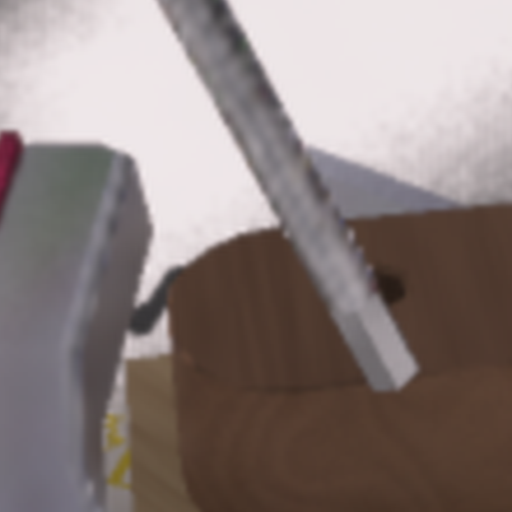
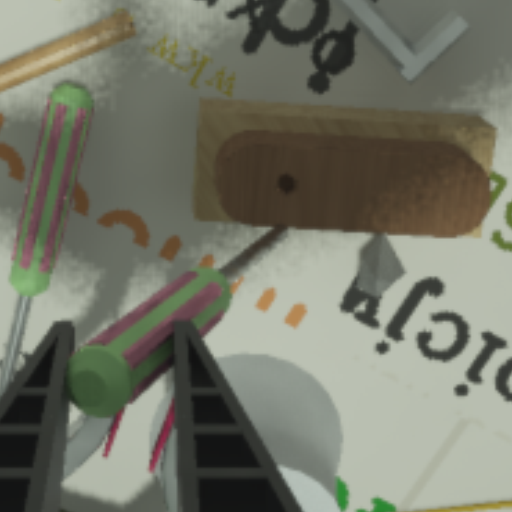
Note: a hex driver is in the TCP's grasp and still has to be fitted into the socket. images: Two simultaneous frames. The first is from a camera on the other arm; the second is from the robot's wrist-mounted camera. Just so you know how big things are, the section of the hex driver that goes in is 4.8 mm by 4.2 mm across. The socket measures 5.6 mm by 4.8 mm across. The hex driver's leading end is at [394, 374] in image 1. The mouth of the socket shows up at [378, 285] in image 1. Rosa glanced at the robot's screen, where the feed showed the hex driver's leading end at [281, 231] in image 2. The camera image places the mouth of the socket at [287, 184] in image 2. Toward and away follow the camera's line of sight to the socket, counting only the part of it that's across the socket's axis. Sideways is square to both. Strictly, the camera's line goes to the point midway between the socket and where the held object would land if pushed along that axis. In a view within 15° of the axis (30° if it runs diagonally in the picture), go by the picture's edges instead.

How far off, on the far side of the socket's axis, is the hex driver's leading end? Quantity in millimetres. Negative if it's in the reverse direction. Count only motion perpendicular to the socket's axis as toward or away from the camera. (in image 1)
-13.3
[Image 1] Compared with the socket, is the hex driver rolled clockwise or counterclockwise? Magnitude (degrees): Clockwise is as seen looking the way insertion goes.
Unclear from this view: probably between 7° clockwise and 26° counterclockwise. I'd look again from closer, or from another side.
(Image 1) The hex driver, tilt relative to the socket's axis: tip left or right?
Right
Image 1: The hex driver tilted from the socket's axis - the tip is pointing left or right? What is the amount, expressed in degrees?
Right, 21°
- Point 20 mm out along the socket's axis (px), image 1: [374, 110]
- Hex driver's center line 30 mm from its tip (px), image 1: [254, 116]
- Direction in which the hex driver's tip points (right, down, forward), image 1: [0.29, 0.77, 0.57]
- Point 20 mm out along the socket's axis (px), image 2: [295, 203]
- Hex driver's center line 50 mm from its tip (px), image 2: [230, 272]
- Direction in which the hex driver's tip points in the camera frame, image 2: [0.35, -0.20, 0.91]
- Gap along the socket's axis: 0.9 mm
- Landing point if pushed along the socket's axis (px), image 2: [281, 230]
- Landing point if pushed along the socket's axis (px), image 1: [394, 381]
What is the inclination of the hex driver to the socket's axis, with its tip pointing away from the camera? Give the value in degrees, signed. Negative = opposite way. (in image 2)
12
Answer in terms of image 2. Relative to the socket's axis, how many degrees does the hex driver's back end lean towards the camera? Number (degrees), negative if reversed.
12
